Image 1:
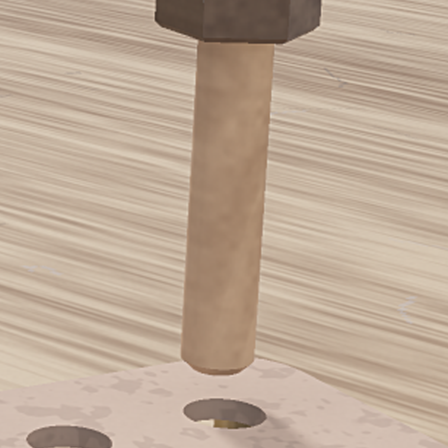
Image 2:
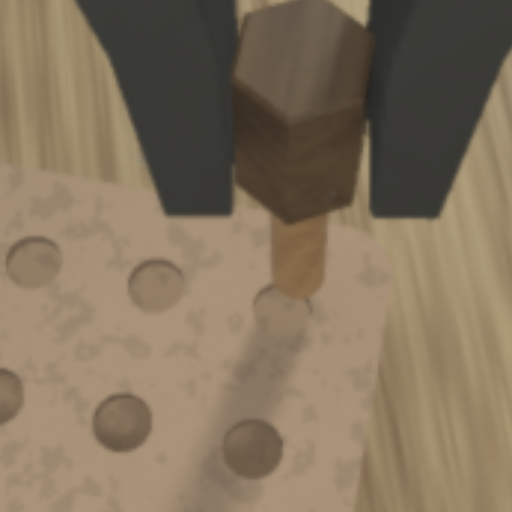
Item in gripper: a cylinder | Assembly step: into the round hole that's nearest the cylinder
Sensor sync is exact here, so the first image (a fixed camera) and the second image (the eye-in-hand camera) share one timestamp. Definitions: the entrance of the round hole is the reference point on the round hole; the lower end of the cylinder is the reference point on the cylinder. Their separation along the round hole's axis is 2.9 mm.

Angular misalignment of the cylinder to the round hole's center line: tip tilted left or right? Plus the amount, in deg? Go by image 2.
Right, 1°
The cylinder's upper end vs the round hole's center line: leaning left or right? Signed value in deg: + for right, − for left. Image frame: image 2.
-1
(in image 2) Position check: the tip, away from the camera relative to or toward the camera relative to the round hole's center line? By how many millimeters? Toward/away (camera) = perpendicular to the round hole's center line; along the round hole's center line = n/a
Away, 3 mm
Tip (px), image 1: (216, 366)
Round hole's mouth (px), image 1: (224, 413)
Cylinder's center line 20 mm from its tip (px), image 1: (229, 146)
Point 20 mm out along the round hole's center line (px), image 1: (240, 190)
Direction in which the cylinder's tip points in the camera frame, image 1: [-0.02, 0.96, 0.27]
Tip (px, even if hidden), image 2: (297, 276)
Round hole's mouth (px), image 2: (281, 309)
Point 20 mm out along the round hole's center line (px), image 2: (283, 245)
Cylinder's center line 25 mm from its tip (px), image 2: (299, 188)
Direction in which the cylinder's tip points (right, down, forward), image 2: [0.04, 0.43, 0.90]
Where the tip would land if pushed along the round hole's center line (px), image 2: (297, 285)
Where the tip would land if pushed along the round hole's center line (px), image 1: (214, 398)
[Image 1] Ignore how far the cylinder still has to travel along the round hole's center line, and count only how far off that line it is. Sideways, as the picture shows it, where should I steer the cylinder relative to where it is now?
Further right
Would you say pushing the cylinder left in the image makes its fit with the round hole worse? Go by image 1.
Yes
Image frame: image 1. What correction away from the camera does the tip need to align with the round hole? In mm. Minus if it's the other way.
-4
